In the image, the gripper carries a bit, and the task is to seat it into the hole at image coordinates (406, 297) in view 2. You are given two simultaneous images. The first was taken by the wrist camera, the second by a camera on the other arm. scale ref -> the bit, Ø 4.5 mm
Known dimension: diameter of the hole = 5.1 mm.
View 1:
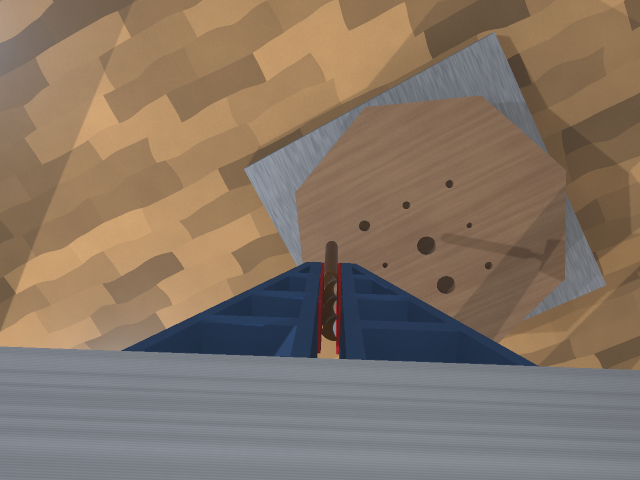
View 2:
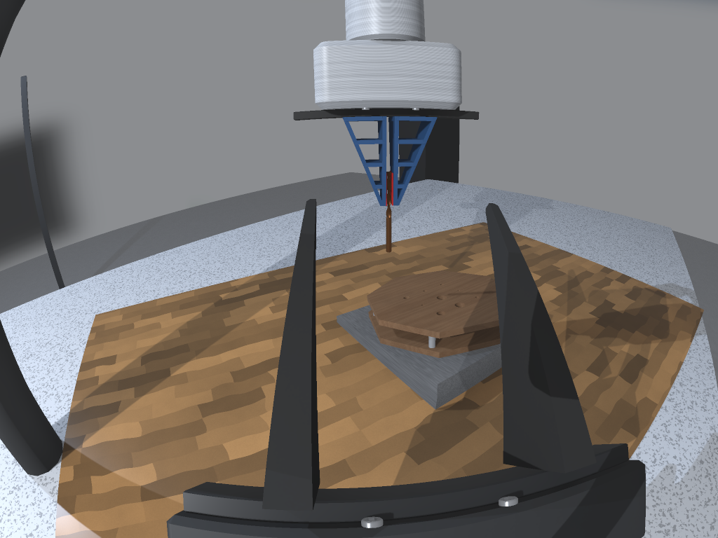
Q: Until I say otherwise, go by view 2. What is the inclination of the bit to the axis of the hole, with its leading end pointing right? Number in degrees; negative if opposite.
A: -4
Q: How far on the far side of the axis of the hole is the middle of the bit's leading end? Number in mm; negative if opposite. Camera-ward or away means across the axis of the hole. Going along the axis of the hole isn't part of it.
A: -1
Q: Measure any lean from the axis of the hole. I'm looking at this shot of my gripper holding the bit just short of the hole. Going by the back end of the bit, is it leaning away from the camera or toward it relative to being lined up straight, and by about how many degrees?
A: Toward the camera, 5°
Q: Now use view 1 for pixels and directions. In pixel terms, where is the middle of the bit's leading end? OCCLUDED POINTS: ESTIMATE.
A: (331, 246)
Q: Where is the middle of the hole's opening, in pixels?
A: (364, 225)
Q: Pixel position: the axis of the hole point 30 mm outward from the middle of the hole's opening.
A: (364, 240)
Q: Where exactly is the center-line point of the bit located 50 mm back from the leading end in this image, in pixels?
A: (329, 308)
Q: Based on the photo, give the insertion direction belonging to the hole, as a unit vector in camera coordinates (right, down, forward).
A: [0.09, -0.20, 0.97]
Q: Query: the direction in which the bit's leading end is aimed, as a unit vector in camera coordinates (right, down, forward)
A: [0.03, -0.31, 0.95]
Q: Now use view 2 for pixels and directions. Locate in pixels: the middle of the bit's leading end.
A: (388, 251)
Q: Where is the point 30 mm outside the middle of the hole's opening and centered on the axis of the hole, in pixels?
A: (404, 263)
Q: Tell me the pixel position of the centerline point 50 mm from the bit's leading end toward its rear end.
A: (388, 189)
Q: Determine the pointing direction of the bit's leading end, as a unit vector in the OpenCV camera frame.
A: [0.03, 0.91, 0.40]
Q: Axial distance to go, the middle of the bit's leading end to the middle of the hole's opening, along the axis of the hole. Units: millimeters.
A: 41 mm
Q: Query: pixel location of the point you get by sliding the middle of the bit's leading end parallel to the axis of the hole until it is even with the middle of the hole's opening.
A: (392, 299)
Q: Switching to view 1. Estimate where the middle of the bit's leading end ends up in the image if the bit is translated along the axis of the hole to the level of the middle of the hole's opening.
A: (338, 224)
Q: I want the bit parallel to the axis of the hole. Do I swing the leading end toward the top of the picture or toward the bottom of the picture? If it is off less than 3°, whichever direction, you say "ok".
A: down
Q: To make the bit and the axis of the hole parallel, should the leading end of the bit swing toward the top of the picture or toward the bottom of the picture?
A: down
